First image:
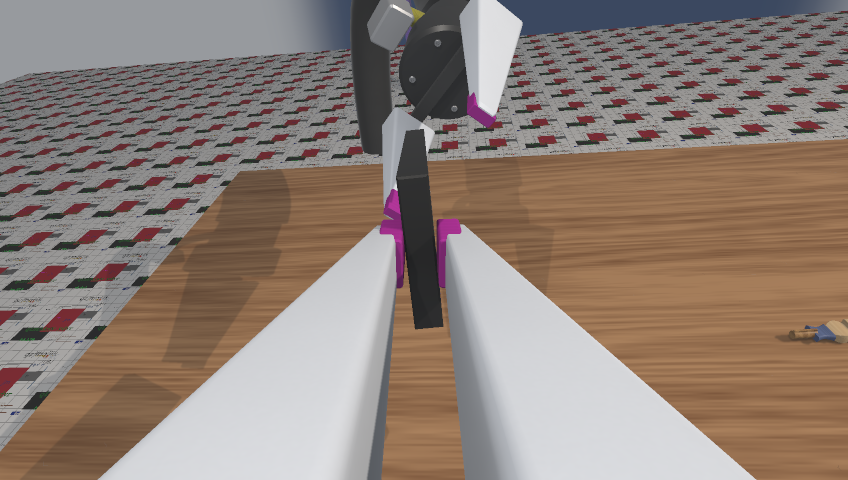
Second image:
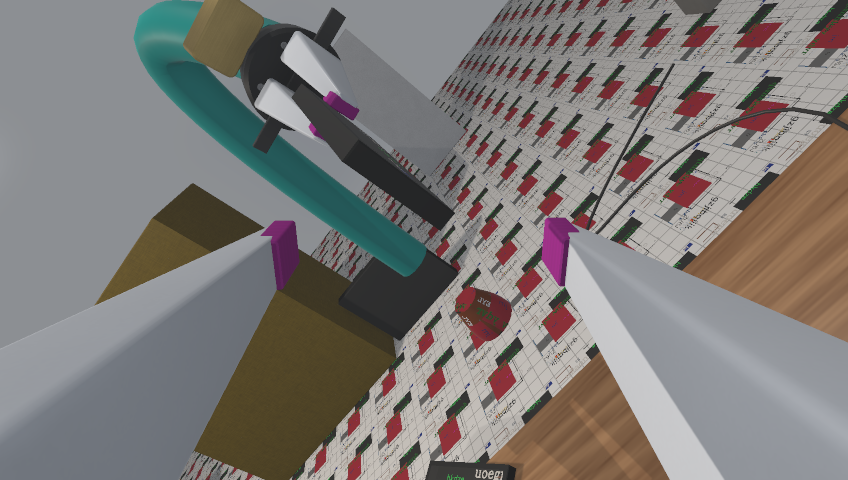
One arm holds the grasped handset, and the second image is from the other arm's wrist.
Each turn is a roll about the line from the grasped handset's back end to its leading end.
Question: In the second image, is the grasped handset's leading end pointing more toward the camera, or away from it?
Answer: Toward
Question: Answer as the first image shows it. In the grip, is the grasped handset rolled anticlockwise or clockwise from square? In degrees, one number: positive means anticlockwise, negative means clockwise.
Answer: 5
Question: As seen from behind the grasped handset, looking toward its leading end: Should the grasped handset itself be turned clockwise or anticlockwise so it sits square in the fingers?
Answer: Clockwise
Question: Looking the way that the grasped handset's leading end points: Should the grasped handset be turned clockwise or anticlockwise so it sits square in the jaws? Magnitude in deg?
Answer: 5 degrees clockwise
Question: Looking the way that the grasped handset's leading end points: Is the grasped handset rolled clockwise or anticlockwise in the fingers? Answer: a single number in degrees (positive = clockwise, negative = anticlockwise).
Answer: -5
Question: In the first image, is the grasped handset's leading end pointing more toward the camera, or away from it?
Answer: Away
